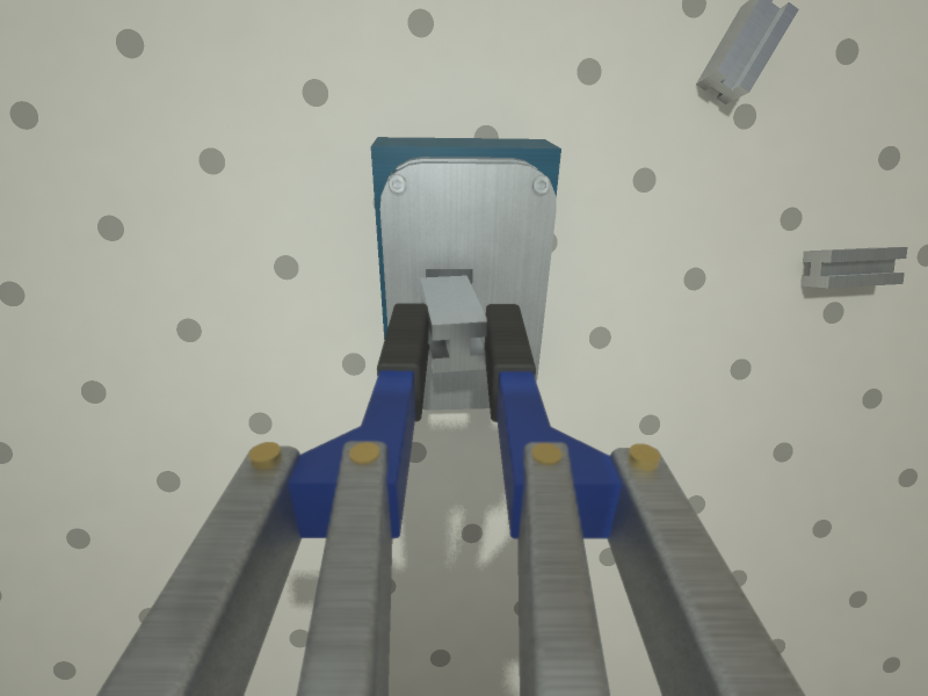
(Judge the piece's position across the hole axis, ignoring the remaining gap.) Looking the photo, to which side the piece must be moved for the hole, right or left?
Right
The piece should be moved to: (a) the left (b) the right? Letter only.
b
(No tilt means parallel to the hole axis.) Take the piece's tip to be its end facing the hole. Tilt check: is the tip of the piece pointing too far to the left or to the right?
left
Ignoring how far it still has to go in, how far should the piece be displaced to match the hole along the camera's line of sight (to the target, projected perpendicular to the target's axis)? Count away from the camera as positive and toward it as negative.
+1 mm
